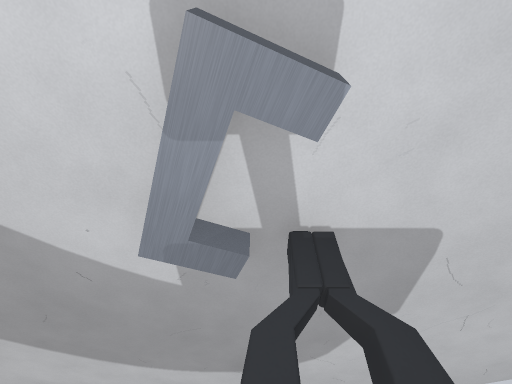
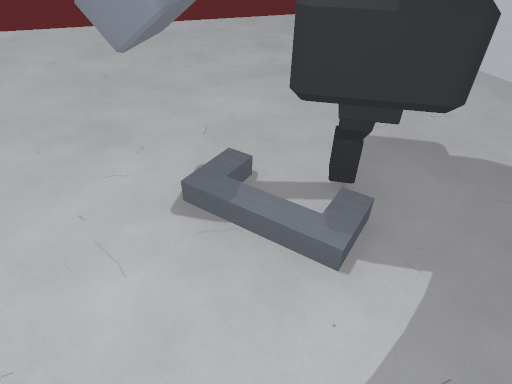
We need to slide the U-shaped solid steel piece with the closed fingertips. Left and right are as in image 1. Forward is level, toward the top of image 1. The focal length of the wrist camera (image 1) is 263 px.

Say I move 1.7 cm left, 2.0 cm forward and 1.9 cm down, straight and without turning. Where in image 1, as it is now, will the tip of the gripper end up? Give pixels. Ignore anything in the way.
(268, 176)

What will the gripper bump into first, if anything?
The table
